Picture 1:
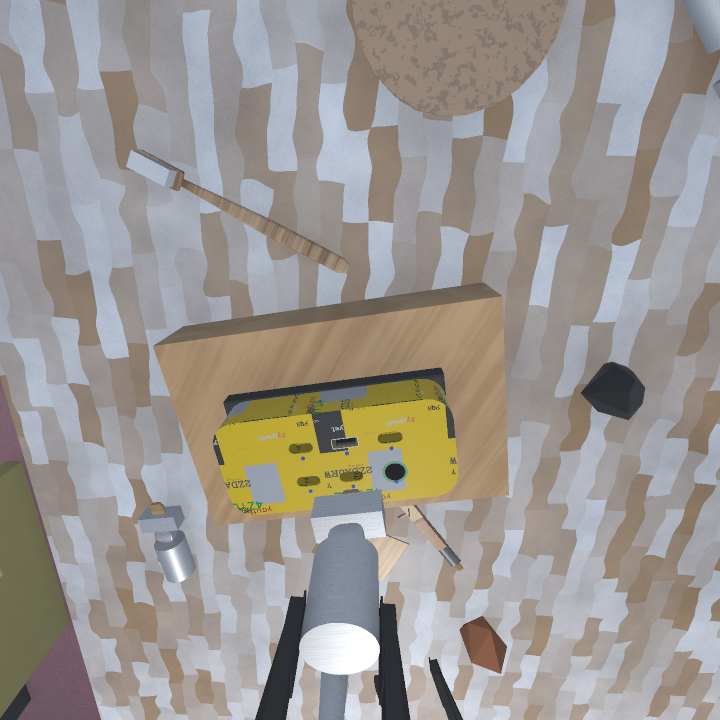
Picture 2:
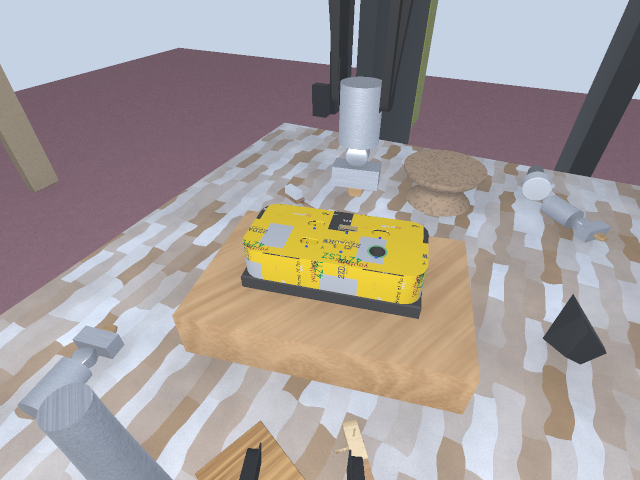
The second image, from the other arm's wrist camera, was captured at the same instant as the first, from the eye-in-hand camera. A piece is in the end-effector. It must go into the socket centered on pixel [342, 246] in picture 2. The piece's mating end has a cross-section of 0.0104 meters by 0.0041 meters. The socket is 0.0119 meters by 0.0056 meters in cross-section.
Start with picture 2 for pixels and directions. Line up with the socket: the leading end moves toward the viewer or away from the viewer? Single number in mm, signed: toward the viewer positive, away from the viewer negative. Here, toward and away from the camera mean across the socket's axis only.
13.5
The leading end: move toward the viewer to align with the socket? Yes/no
yes
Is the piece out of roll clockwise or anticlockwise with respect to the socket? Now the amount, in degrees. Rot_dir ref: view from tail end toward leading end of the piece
0°
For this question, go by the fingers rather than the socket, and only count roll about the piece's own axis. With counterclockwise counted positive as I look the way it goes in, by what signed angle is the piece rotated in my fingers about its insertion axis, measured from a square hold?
13°
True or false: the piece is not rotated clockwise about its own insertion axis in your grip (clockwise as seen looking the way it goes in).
True
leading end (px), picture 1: (351, 491)
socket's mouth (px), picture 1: (351, 476)
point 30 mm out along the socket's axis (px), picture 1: (348, 519)
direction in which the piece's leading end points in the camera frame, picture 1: [0.03, -0.35, 0.93]
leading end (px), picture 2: (354, 195)
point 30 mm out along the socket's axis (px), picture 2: (344, 206)
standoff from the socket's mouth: 29.9 mm
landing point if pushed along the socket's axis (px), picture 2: (352, 233)
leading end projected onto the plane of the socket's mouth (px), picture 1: (354, 452)
